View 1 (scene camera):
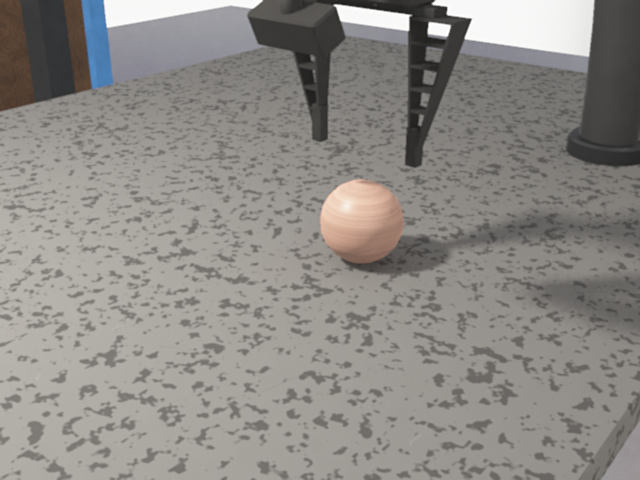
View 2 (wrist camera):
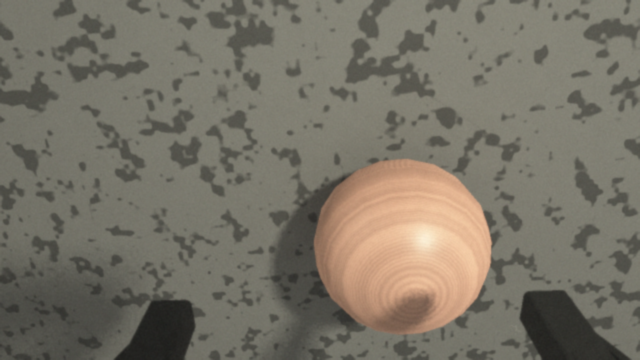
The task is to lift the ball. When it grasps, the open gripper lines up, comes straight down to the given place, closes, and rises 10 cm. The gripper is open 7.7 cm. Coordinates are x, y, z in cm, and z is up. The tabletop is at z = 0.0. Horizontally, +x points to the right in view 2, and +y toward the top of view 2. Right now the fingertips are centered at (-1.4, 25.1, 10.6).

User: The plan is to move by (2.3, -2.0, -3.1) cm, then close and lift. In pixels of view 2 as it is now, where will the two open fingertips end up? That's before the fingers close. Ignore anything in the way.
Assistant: (300, 299) and (547, 293)

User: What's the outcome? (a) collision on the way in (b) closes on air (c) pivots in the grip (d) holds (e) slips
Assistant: b
